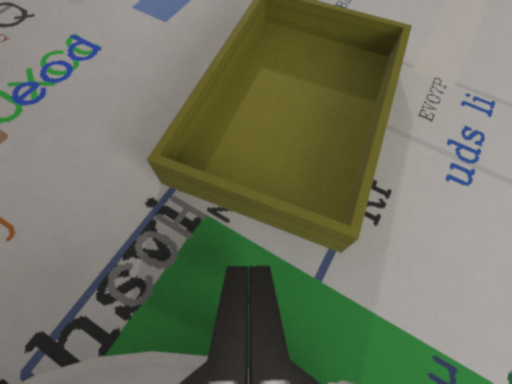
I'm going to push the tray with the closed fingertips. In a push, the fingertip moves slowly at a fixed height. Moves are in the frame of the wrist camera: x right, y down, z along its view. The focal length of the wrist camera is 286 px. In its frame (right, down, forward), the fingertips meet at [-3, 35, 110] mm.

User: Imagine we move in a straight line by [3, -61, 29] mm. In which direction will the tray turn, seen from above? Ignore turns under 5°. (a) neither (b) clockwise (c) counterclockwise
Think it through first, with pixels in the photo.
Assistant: The push goes from [248, 283] to [256, 139].
In the photo, it goes mostly up.
The center of mass is at [294, 104]. Projected to the push's height, it's at [296, 95].
The push's line passes left of the center of mass.
Pushing up, left of the center of mass, turns it clockwise.
Answer: b

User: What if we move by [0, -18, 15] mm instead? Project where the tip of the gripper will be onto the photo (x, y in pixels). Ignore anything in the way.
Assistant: [249, 232]
